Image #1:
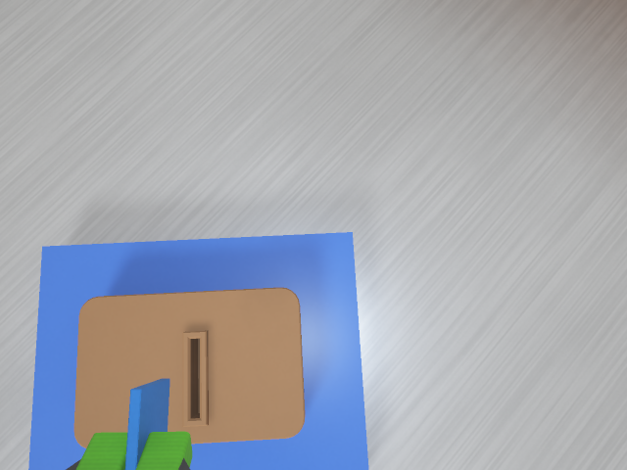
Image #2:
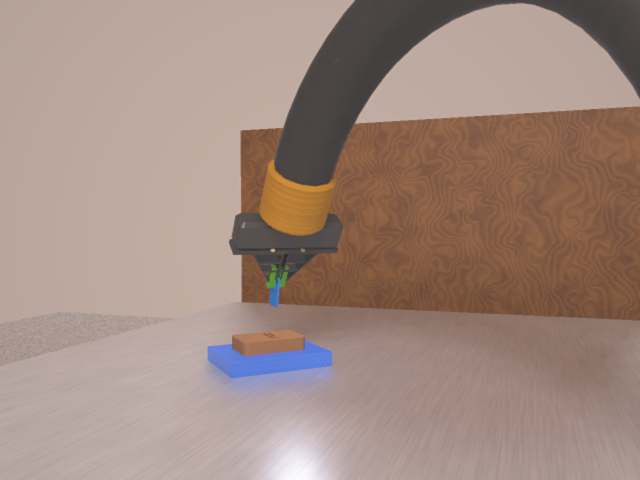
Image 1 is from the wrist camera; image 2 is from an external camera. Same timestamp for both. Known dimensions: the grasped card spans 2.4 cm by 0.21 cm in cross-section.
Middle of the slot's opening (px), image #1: (194, 378)
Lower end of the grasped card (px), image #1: (163, 427)
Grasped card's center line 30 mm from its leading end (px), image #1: (134, 452)
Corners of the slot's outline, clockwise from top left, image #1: (189, 338), (199, 338), (199, 418), (189, 418)
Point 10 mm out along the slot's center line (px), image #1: (187, 380)
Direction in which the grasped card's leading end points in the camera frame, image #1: [-0.10, 0.21, 0.97]
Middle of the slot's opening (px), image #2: (271, 334)
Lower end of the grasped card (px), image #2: (273, 306)
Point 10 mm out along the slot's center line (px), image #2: (271, 325)
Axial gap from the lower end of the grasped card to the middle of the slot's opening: 33.5 mm
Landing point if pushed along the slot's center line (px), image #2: (273, 335)
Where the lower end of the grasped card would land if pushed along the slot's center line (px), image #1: (192, 409)
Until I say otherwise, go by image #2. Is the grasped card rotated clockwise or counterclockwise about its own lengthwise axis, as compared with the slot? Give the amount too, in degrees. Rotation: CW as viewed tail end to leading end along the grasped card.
Clockwise, 3°
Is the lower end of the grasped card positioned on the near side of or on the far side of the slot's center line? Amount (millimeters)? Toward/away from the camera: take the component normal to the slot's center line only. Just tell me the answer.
Near side, 9.2 mm
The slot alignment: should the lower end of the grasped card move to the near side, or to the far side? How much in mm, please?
Far side, 9.2 mm
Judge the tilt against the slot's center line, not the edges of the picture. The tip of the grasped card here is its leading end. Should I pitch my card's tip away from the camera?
Yes.
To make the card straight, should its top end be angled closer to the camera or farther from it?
It should be angled closer to the camera.
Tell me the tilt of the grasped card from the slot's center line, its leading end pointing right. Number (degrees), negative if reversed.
-4
